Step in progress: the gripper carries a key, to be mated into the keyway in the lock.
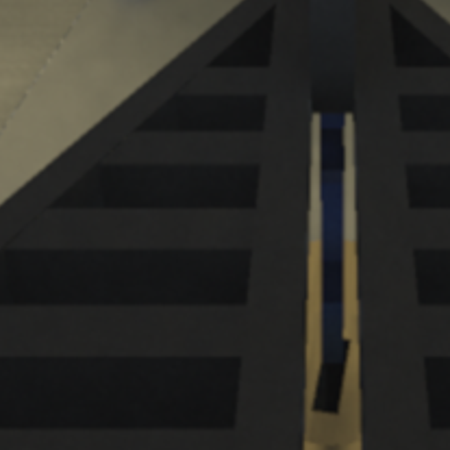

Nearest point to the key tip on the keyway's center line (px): (331, 354)

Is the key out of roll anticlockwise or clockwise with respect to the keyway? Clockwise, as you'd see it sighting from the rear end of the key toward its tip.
Anticlockwise

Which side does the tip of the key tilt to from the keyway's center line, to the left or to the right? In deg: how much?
0°
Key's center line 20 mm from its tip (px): (332, 162)
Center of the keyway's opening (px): (331, 374)
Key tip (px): (332, 352)

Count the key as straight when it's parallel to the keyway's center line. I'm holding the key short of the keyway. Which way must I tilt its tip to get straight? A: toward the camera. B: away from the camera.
B

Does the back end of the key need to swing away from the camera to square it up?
No

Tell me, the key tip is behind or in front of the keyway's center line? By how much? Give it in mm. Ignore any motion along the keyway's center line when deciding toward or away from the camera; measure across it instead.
0.1 mm behind
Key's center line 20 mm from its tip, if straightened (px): (332, 176)
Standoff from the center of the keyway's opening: 2.5 mm
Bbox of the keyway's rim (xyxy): [310, 335, 351, 415]
